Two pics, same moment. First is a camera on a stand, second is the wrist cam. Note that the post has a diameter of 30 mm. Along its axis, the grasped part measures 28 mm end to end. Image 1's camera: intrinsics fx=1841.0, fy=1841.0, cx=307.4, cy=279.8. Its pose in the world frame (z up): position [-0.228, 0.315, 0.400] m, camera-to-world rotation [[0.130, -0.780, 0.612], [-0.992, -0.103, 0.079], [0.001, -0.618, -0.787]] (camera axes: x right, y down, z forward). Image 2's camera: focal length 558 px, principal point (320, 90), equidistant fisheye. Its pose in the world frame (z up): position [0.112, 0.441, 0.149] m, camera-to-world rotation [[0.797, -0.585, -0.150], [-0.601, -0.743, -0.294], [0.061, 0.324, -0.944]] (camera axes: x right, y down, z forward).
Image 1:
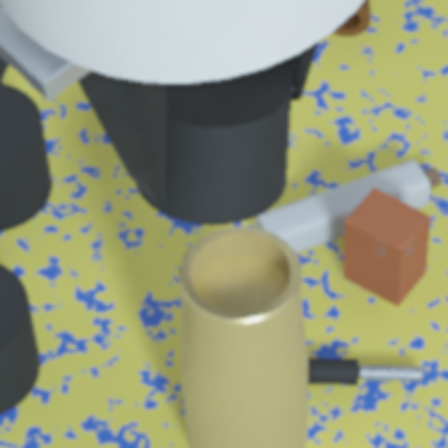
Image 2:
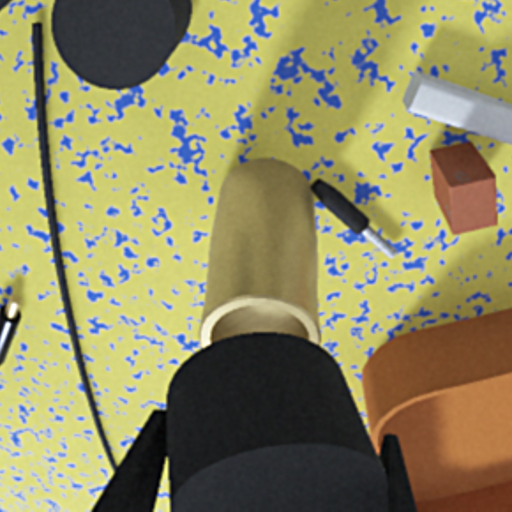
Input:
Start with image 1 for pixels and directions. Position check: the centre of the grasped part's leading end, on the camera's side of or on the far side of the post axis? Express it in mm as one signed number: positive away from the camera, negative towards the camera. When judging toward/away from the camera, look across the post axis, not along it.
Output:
7.6

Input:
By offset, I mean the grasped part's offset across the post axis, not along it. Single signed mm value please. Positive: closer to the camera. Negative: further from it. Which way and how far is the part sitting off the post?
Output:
-7.6

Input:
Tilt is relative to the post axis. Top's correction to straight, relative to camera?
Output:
10° toward the camera.

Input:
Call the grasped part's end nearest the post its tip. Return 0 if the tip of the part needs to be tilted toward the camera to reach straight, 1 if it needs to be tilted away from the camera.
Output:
1

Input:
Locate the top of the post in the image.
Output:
(240, 272)

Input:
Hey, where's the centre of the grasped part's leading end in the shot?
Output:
(211, 177)

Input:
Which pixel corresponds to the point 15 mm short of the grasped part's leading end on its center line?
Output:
(212, 126)

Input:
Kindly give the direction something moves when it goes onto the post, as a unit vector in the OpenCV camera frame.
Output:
[0.00, 0.62, 0.79]

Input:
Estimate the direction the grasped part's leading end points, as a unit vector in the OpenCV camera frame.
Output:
[-0.05, 0.75, 0.66]

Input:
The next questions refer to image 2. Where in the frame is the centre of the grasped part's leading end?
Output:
(257, 399)

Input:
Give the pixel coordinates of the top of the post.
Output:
(259, 341)

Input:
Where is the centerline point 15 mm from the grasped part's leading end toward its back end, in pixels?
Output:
(268, 454)

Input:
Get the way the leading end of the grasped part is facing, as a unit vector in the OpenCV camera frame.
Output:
[-0.23, -0.23, 0.95]

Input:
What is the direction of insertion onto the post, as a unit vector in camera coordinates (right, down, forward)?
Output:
[-0.06, -0.32, 0.94]

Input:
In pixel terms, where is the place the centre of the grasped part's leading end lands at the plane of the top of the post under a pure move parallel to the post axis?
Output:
(260, 313)

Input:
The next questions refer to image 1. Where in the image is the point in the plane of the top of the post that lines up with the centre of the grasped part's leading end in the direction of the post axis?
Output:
(215, 249)

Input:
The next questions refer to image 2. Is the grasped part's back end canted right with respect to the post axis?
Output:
yes
